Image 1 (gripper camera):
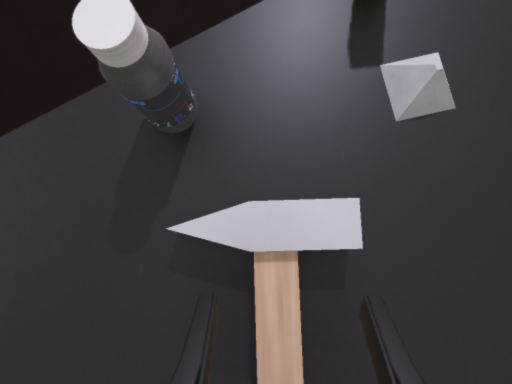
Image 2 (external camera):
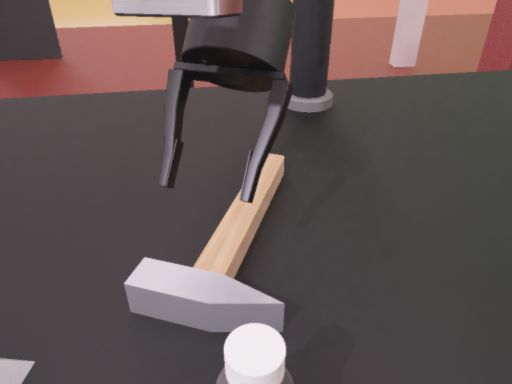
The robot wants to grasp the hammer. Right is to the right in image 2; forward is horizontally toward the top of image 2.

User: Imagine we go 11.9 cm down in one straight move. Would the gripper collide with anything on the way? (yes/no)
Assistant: yes
